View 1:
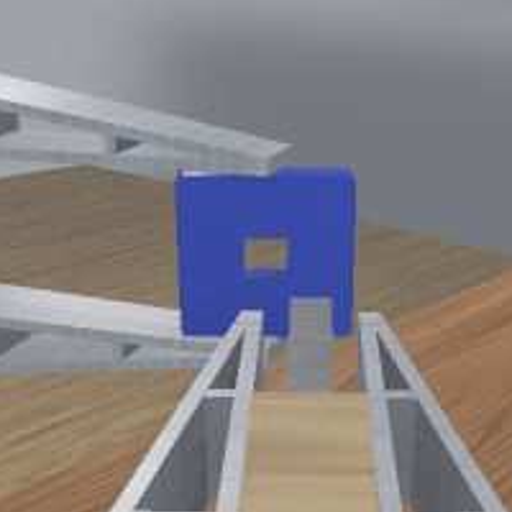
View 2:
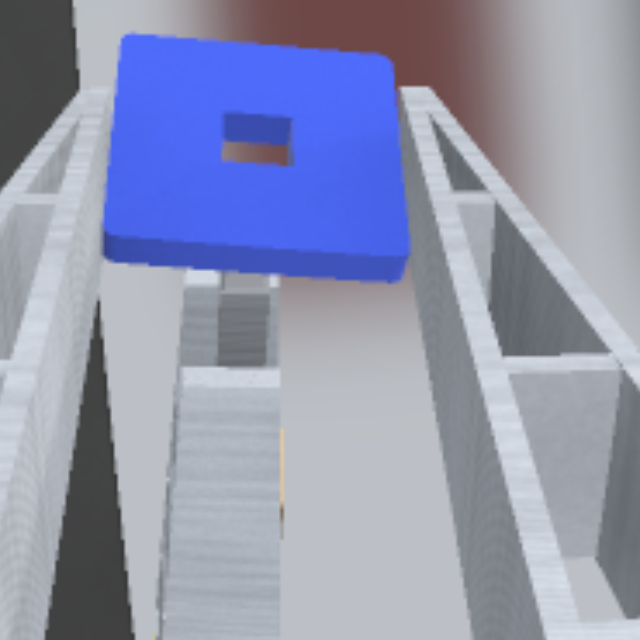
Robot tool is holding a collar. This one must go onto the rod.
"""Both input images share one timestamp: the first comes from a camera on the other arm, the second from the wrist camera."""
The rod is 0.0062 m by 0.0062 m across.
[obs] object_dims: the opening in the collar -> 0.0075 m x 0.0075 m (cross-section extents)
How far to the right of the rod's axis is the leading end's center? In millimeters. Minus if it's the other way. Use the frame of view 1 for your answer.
-7.9

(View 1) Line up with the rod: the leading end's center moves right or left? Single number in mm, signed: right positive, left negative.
7.9

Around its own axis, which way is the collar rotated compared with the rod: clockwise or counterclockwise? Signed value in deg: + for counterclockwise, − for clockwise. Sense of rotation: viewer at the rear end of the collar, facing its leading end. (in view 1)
0

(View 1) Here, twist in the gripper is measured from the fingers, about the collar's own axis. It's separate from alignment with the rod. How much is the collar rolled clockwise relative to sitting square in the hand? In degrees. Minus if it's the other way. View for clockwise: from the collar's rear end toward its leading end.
0

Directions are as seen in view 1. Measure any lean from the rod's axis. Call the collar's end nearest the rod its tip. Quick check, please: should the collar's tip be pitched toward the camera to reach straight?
Yes

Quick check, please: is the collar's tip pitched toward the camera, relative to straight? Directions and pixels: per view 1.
No

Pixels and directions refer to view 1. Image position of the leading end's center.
[265, 259]

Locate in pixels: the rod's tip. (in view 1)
[310, 314]

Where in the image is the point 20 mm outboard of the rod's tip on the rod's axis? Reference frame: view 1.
[311, 270]

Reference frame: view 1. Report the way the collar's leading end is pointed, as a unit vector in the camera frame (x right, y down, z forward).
[0.06, 0.42, -0.90]

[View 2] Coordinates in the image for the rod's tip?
[245, 272]

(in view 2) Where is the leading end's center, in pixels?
[253, 167]

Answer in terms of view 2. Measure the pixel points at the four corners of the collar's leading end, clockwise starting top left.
[119, 61], [385, 83], [404, 285], [99, 263]

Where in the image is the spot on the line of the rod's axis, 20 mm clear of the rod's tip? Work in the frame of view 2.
[251, 153]

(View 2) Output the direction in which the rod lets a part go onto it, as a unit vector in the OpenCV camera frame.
[-0.04, 0.78, 0.62]

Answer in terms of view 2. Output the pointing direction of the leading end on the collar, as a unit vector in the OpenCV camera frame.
[-0.11, 0.76, 0.64]

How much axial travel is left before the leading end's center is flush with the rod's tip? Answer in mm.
25.3 mm

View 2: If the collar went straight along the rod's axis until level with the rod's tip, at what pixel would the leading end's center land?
[244, 320]

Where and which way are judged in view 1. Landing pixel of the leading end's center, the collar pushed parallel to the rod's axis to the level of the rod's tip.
[259, 314]
